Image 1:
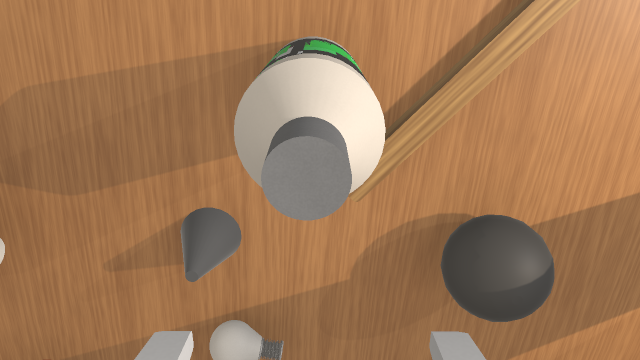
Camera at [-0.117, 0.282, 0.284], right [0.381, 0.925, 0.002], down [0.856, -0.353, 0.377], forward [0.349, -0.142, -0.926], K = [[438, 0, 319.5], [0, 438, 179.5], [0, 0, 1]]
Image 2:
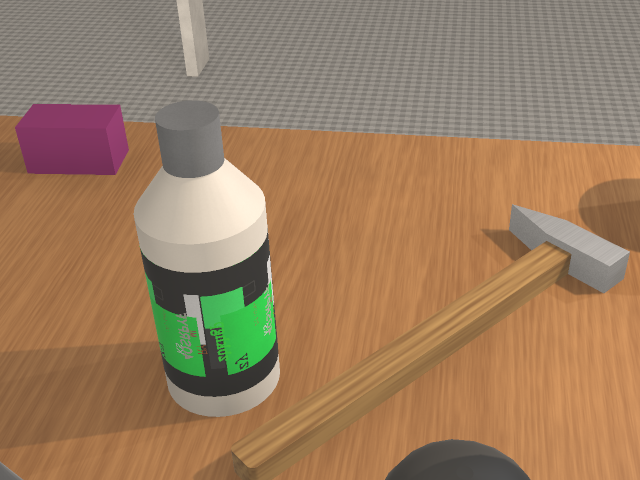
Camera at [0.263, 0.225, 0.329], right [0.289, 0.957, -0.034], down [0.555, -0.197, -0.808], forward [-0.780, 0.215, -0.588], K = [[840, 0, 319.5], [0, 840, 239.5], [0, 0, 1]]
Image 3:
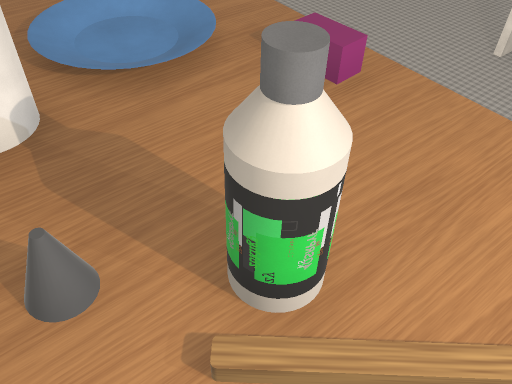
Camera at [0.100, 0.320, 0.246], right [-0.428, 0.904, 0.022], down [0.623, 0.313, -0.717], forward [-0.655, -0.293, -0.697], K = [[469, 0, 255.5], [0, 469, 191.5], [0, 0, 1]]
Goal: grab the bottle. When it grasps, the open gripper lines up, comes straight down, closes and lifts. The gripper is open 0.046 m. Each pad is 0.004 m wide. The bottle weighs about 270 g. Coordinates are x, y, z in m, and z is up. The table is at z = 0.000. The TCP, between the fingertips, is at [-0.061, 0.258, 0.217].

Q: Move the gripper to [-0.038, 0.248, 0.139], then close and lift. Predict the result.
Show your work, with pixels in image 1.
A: Open fingertips: [254, 245] and [374, 245]
Their height above the table: 0.139 m
Way in: clear.
Between the pads: nothing. They close 0.019 m to the side of it.
Answer: The fingers miss it, and close on air.

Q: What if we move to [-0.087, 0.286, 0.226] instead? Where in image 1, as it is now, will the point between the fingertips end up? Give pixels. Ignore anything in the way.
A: [424, 197]

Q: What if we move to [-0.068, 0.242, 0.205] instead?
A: [233, 303]

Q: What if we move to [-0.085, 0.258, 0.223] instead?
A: [255, 262]

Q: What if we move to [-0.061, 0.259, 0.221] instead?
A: [315, 352]

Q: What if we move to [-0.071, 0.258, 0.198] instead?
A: [297, 250]
